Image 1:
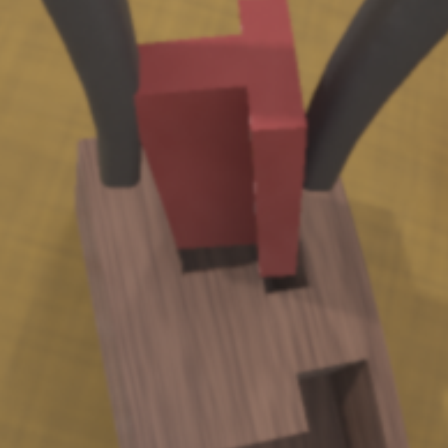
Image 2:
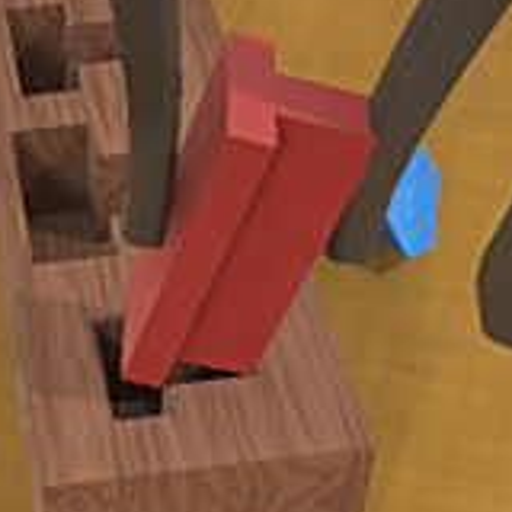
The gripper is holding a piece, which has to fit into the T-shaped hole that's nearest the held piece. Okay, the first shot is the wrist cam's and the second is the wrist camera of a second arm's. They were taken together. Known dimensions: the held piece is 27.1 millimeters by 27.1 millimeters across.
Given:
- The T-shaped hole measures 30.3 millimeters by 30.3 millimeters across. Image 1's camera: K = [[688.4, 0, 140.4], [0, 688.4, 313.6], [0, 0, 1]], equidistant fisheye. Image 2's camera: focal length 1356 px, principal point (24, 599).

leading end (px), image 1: (233, 224)
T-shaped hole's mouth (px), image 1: (238, 236)
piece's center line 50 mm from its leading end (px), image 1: (216, 102)
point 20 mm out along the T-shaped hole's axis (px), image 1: (260, 206)
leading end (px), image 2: (188, 342)
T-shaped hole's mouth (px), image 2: (175, 358)
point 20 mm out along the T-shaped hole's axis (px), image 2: (178, 283)
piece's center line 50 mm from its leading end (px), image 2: (279, 152)
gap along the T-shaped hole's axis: 5.4 mm
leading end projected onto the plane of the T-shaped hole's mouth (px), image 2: (187, 361)
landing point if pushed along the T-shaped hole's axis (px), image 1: (228, 232)
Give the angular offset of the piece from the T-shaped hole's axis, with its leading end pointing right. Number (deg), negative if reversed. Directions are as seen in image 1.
+16
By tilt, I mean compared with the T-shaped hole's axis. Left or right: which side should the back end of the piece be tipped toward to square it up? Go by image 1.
Right
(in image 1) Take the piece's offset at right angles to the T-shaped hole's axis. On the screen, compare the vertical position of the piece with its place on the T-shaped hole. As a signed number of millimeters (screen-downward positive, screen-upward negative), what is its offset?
-0.9 mm
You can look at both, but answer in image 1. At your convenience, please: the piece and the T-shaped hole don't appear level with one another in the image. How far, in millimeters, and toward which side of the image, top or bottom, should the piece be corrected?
Toward the bottom, 0.9 mm
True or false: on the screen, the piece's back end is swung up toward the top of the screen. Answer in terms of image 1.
True
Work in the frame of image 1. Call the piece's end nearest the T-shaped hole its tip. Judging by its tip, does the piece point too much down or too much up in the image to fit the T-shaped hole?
down
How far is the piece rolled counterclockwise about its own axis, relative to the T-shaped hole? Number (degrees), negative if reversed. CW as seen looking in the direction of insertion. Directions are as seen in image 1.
-11
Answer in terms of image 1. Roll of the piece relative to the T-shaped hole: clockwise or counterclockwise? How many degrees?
clockwise, 11 deg
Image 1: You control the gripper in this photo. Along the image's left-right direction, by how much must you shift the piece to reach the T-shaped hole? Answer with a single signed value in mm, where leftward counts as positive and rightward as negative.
-2.5 mm
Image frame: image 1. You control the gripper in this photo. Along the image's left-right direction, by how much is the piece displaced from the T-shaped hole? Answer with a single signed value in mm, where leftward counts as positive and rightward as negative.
+2.5 mm
